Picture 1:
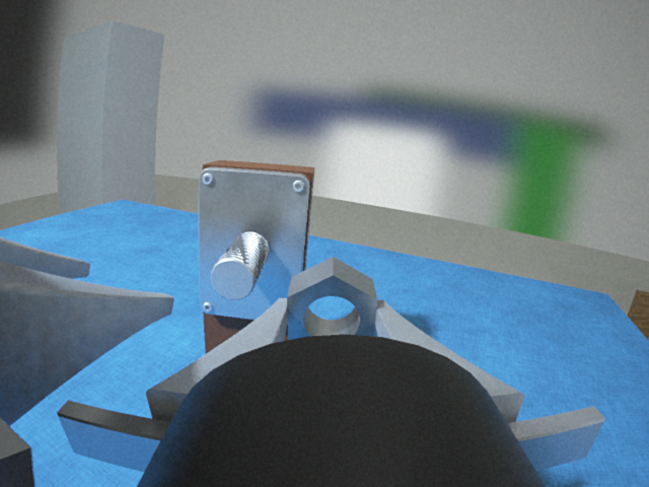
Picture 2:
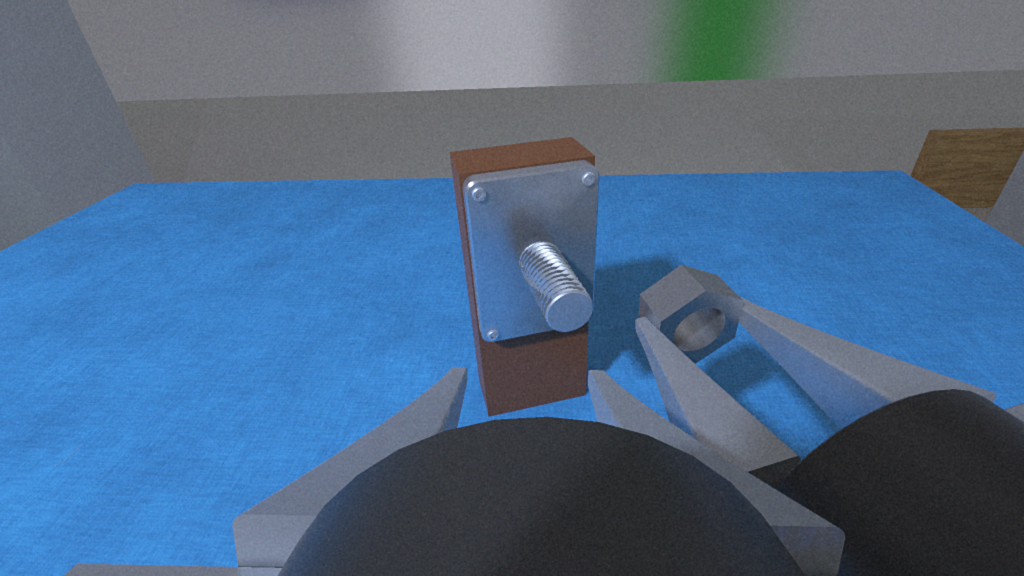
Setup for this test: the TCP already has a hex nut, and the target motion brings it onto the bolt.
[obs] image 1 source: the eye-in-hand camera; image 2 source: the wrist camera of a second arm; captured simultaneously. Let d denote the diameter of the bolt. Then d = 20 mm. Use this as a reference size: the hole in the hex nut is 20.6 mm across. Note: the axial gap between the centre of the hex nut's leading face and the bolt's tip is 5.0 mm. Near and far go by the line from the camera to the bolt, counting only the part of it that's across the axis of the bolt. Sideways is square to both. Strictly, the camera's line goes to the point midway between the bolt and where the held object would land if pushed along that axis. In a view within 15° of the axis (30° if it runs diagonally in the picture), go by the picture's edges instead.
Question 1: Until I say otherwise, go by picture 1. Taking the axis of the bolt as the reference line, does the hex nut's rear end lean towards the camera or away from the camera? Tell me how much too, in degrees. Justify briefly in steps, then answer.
Leading end at (331, 298)
10 mm back along its center line: (331, 311)
If it were straight, that would be at (331, 309)
The difference has a component of 1.4 px away from the camera
At about 2.36 px/mm, that's 1.4 / 2.36 = 0.6 mm
Its rear end leans asin(0.6 / 10) = 3° that way, so its leading end points towards the camera
Final answer: away, 3°

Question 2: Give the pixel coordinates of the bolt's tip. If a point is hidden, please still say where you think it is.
(231, 280)

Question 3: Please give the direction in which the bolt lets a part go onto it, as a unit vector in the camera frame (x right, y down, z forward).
[0.01, -0.29, 0.96]

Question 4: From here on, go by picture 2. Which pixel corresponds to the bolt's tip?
(570, 312)

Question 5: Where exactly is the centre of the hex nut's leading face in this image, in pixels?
(676, 302)

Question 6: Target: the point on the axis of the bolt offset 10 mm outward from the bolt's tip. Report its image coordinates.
(579, 327)

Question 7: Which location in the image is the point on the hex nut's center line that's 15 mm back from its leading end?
(696, 326)

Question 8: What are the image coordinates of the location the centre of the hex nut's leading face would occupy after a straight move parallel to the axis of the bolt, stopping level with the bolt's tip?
(670, 295)

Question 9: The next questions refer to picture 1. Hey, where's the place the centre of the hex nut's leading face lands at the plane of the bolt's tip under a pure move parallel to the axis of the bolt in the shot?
(331, 293)

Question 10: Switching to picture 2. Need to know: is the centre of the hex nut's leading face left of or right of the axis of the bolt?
right

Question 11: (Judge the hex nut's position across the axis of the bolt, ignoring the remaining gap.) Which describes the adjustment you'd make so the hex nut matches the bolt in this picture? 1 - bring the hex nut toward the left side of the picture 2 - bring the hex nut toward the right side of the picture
1
